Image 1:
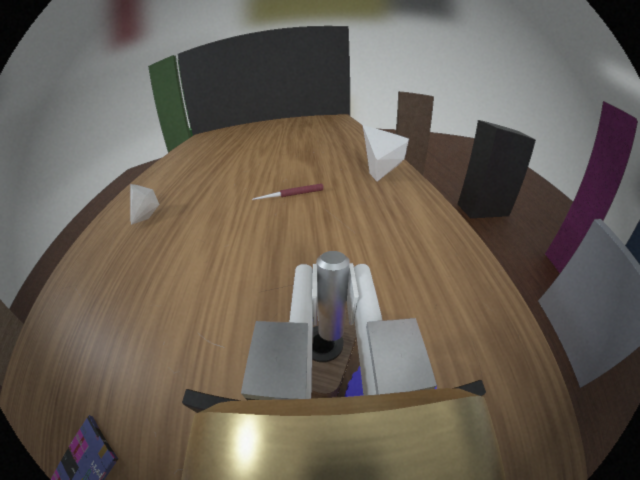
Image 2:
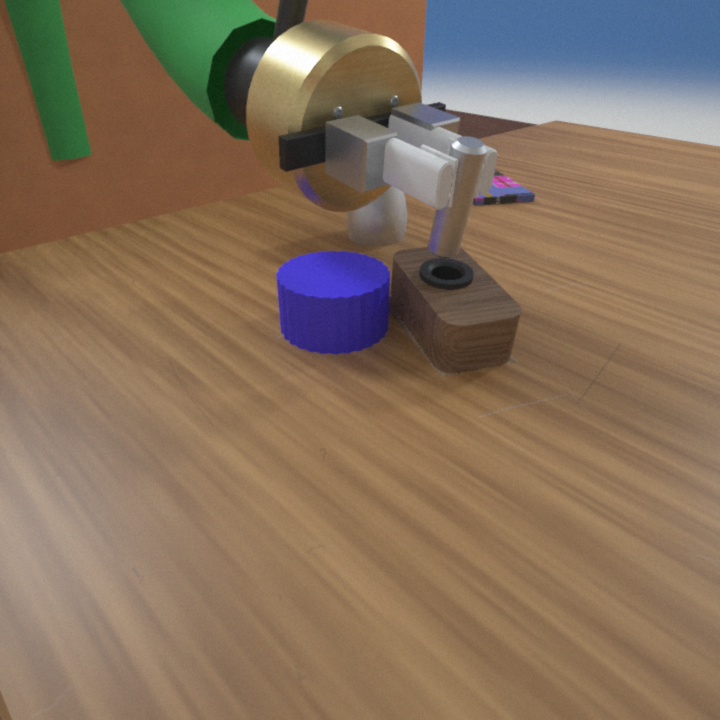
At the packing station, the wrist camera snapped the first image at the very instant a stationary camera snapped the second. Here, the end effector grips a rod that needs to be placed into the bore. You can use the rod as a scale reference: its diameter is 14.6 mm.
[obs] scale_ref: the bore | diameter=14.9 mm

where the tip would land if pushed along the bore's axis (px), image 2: [439, 273]
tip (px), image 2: [442, 251]
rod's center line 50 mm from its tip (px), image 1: [333, 260]

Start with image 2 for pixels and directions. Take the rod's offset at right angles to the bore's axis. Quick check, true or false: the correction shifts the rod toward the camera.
False
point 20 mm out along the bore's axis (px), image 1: [322, 325]
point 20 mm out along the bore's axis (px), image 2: [452, 231]
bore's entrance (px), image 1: [322, 342]
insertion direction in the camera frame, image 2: [-0.03, 0.79, 0.61]
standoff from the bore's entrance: 12 mm

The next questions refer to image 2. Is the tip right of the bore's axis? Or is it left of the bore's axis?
left

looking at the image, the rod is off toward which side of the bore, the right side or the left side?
the left side
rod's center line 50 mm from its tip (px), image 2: [469, 146]
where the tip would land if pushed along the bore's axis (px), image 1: [330, 342]
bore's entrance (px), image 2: [446, 270]
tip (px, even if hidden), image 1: [331, 332]

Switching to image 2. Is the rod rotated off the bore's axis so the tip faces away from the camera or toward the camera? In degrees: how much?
away, 5°

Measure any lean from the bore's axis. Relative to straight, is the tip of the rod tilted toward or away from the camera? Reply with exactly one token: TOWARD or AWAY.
AWAY
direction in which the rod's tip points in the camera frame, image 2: [-0.12, 0.72, 0.69]

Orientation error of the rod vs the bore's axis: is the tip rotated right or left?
left

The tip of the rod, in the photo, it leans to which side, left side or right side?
left
